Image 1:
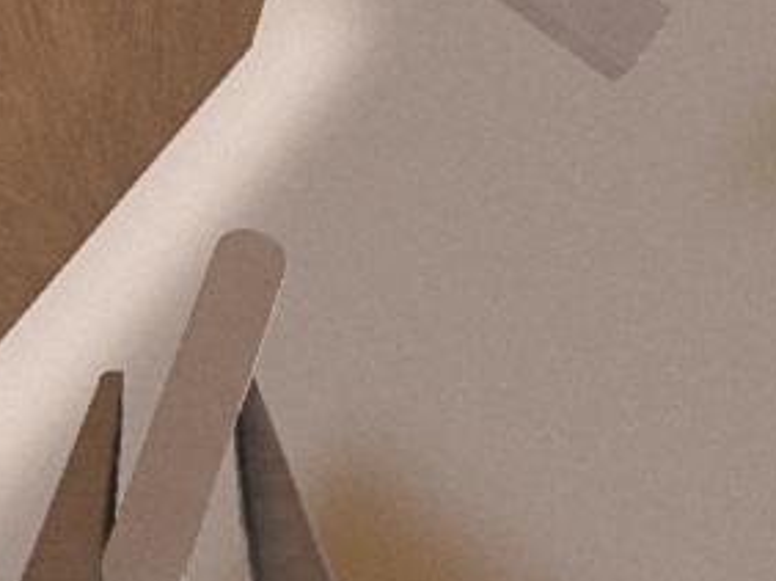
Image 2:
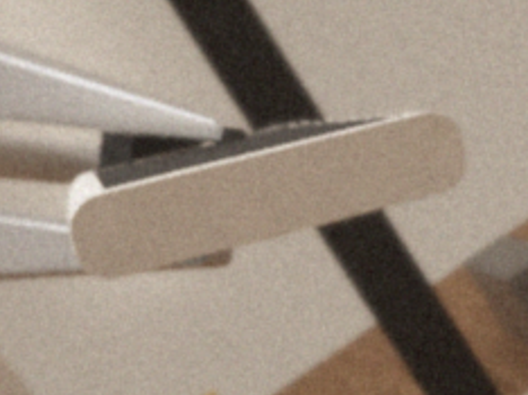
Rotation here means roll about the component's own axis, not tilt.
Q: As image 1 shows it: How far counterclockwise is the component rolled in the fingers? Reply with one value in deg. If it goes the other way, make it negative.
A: -21
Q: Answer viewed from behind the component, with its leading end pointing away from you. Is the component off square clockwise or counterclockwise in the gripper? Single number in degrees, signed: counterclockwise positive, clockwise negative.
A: -21
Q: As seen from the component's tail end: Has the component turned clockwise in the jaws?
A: Yes
